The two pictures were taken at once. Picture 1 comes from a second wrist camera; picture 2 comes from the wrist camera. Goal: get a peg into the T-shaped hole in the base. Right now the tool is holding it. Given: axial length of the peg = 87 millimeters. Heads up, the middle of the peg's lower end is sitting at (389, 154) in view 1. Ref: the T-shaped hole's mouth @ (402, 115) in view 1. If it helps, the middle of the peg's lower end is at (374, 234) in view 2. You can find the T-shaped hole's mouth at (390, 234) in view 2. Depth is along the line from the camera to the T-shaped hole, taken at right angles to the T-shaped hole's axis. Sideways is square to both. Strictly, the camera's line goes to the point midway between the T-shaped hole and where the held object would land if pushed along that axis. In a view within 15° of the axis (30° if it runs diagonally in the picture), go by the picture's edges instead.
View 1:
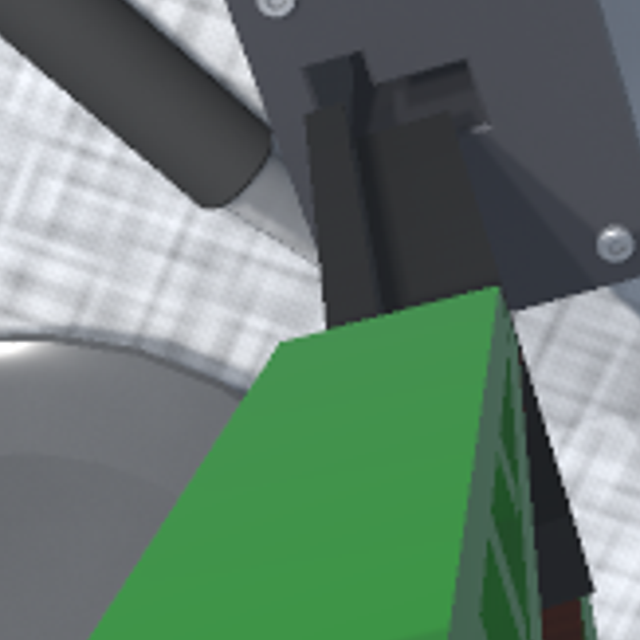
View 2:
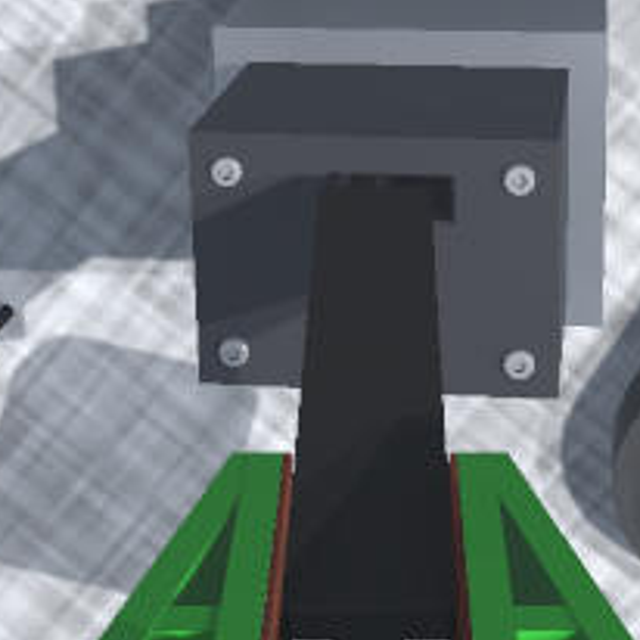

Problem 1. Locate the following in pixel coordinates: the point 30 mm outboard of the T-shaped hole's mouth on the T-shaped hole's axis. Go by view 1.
(409, 261)
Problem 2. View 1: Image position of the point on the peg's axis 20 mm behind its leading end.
(404, 223)
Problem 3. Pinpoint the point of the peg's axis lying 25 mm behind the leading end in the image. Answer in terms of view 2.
(373, 325)
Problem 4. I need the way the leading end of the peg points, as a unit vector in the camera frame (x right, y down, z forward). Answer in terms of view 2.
[0.00, -0.33, 0.94]
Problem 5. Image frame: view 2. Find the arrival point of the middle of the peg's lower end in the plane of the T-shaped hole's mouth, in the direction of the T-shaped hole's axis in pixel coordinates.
(380, 220)
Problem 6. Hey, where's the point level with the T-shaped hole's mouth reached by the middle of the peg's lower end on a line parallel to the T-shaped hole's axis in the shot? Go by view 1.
(388, 130)
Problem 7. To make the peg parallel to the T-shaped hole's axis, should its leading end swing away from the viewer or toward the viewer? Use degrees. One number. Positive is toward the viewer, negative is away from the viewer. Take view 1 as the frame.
9
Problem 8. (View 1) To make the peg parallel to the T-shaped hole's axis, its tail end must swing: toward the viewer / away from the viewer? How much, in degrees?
Away, 9°
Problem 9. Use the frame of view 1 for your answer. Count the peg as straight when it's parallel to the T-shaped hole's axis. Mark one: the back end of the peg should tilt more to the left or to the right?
left
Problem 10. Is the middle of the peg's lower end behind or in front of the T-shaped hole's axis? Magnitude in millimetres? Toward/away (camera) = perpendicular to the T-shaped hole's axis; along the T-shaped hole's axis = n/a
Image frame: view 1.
Behind, 1.8 mm
